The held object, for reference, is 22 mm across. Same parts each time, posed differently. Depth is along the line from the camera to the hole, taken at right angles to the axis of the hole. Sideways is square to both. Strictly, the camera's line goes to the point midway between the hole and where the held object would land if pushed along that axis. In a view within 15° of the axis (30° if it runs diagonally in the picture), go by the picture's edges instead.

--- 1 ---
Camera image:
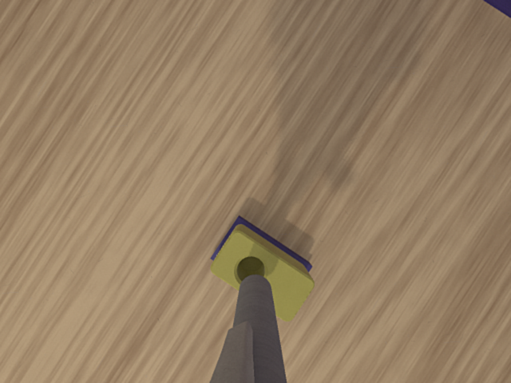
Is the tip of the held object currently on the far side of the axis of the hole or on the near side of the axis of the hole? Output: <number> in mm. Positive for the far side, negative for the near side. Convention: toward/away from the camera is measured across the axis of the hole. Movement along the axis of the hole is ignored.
5

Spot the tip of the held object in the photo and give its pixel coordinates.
[255, 291]

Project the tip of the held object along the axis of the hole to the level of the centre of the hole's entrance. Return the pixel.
[255, 277]

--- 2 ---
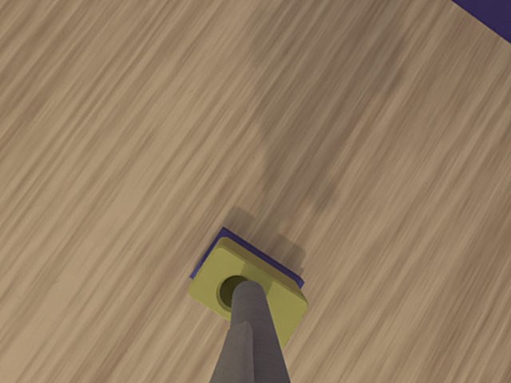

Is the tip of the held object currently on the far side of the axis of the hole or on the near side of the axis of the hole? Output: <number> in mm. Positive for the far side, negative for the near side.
3

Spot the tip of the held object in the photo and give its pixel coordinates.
[248, 297]

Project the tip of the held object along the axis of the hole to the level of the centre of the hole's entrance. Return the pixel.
[248, 296]

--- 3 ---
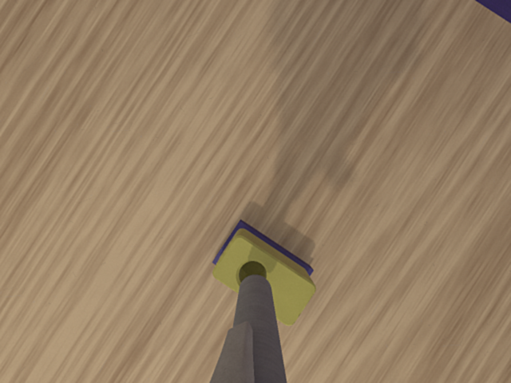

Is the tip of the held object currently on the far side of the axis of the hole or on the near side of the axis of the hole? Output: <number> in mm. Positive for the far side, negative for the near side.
1

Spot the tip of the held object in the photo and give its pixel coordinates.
[255, 291]

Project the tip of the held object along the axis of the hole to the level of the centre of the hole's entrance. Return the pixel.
[255, 276]

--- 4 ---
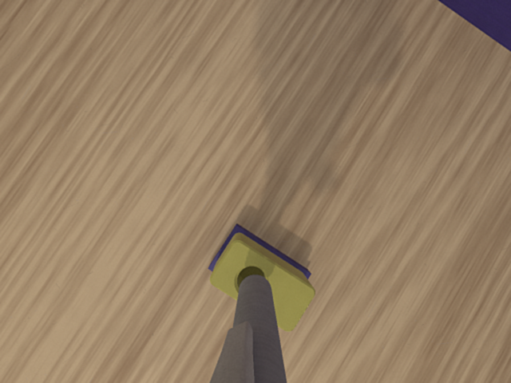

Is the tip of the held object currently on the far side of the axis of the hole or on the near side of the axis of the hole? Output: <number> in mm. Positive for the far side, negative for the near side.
-1

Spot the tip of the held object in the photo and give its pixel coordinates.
[255, 291]

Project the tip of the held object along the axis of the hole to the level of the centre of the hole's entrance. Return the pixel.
[254, 279]

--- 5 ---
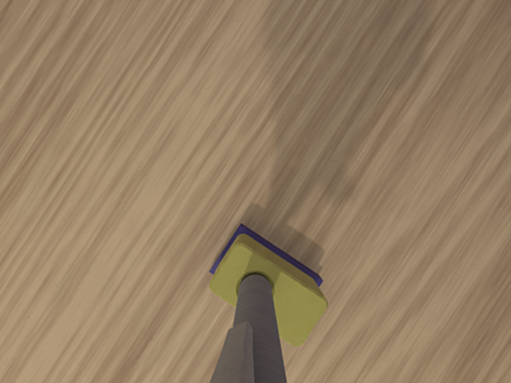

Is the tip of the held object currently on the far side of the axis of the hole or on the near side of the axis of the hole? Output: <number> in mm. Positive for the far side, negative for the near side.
0

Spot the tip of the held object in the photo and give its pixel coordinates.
[255, 291]

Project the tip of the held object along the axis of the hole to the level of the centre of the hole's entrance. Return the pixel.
[255, 289]

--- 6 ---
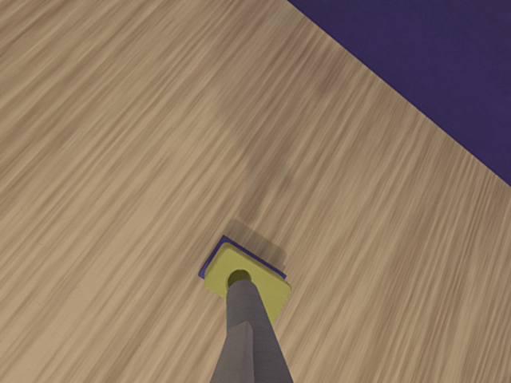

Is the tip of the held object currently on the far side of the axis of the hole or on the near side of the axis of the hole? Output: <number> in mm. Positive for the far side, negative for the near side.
-9

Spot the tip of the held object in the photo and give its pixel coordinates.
[242, 296]

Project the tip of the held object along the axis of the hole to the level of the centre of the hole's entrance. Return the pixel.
[234, 274]

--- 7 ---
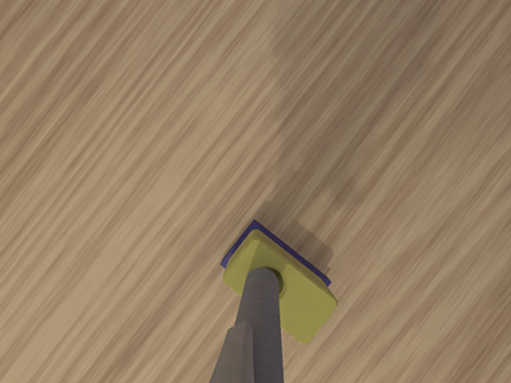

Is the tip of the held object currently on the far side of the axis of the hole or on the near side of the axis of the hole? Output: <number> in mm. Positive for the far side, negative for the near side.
-3

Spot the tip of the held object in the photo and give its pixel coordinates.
[261, 283]

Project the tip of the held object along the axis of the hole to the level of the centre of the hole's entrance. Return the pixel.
[261, 280]

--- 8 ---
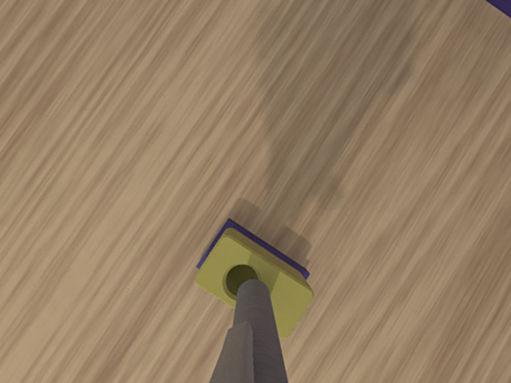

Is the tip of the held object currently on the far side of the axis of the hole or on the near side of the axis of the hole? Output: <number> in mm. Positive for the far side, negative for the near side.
9

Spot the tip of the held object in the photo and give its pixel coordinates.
[253, 295]

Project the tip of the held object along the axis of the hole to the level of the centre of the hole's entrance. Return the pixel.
[253, 294]
